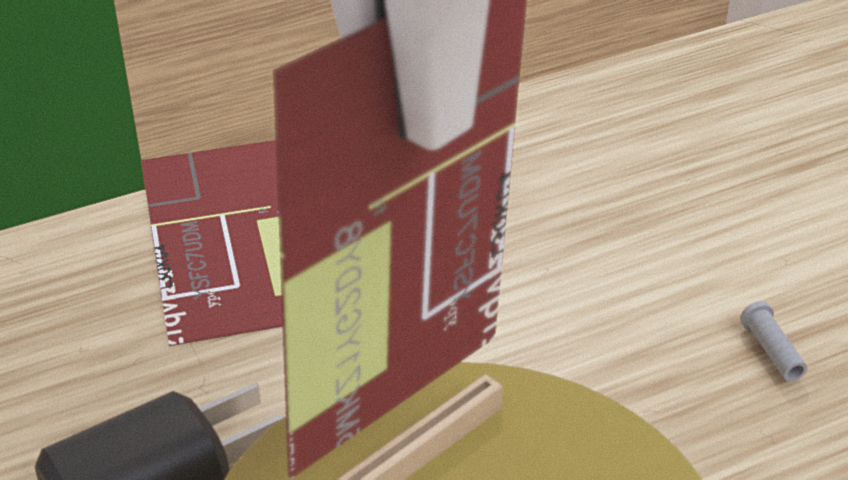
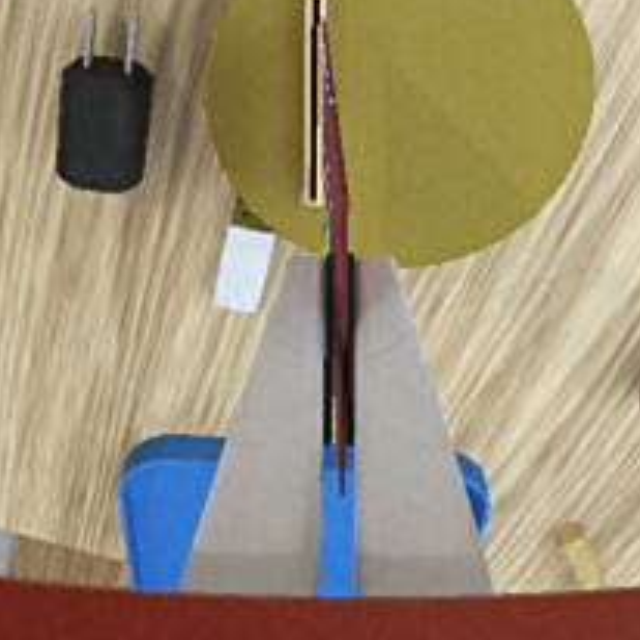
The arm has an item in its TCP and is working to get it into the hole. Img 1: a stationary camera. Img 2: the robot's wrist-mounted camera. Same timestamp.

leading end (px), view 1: (397, 404)
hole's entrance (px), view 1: (392, 451)
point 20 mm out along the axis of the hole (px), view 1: (389, 380)
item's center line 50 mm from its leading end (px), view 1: (404, 195)
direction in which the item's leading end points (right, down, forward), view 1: [-0.04, 0.77, 0.63]
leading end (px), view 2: (323, 131)
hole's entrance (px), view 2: (314, 104)
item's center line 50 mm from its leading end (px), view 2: (333, 240)
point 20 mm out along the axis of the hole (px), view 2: (313, 139)
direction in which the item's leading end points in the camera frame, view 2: [-0.03, -0.53, 0.85]
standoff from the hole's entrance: 15.4 mm
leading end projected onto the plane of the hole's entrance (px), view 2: (323, 105)
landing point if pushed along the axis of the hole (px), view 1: (399, 458)
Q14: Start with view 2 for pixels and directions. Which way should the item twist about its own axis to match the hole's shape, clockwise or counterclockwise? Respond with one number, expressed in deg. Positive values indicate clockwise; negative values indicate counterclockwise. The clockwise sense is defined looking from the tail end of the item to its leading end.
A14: 1
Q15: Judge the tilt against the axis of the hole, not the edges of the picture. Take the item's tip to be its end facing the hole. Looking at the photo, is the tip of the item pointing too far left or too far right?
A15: It's pointing too far left.
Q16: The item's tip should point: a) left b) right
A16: b
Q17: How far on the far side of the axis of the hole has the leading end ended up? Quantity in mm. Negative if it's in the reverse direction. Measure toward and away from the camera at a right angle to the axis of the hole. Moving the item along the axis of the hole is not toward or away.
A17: 0.2
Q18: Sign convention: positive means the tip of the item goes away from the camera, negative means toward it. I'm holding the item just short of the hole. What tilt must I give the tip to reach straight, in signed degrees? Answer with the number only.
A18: -2
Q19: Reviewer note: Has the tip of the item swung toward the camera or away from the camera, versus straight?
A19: The tip has swung 2° away from the camera.
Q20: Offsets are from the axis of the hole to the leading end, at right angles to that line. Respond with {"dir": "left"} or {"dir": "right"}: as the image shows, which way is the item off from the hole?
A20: {"dir": "right"}
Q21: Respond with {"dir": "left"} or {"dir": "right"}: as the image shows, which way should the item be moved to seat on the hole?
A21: {"dir": "left"}
